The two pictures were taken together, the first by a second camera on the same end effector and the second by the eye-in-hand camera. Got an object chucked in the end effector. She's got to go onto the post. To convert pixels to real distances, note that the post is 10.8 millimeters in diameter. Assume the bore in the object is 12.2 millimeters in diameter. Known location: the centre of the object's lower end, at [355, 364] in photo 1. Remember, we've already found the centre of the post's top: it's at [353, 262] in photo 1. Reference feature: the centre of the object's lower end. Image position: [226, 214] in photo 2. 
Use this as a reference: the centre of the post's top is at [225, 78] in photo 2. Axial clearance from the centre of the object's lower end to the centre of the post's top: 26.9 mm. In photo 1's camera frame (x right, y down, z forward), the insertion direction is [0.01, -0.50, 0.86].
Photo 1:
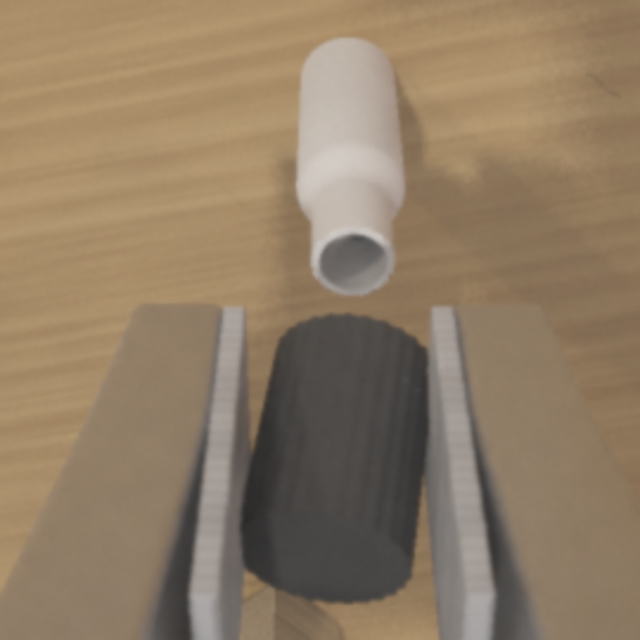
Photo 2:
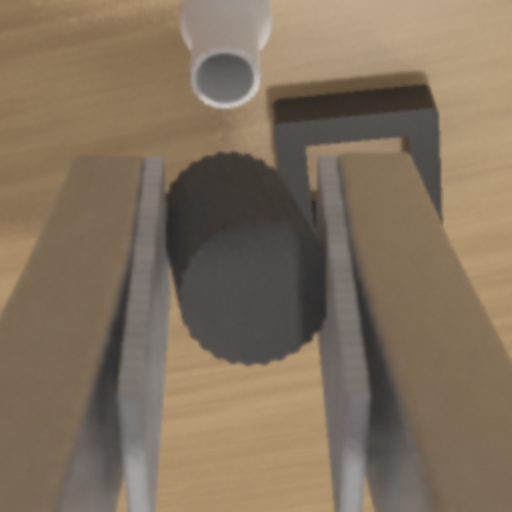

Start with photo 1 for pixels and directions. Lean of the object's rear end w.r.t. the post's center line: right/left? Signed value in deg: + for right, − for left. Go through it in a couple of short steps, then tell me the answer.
Leading end at [355, 364]
20 mm back along its center line: [326, 529]
If it were straight, that would be at [359, 498]
The difference has a component of 33.6 px left
At about 10.37 px/mm, that's 33.6 / 10.37 = 3.2 mm
Its rear end leans asin(3.2 / 20) = 9° that way, so its leading end points right
So: -9

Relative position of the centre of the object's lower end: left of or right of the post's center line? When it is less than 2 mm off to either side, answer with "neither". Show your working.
Leading end at [355, 364], post at [353, 262]
Gap along the axis ≈ 26.9 mm
Pushed straight on, it lands at [351, 229]
Its miss has a component of 1.2 px left
Scale that way ≈ 7.86 px/mm
Offset = 1.2 / 7.86 = 0.2 mm
So: neither

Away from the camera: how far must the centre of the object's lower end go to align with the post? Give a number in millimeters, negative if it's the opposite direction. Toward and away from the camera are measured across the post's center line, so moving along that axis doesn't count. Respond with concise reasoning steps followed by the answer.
Photo 1: leading end at [355, 364], post at [353, 262]
Photo 2: leading end at [226, 214], post at [225, 78]
Let g be the gap along the axis, d the offset away from photo 1's camera, and s the offset to the right in photo 1
s ≈ -0.2 mm
In photo 1 it looks 11.0 mm out along the axis: 0.57 g + 0.82 d = 11.0
In photo 2 it looks 17.8 mm out along the axis: 0.5 g - 0.86 d + 0.05 s = 17.8
Solving: g = 26.7 mm, d = -5.2 mm
So: 5.2

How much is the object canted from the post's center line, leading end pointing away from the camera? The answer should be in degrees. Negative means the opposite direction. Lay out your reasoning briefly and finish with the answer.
If it were straight, the object would be seen about 39° from end-on
It's seen about 54° from end-on
Its rear end leans 54 - 39 = 15° away from the camera, so its leading end points toward the camera
So: -15
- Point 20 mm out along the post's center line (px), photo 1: [356, 361]
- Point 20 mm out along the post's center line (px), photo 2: [224, 152]
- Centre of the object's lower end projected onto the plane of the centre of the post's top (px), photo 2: [227, 107]
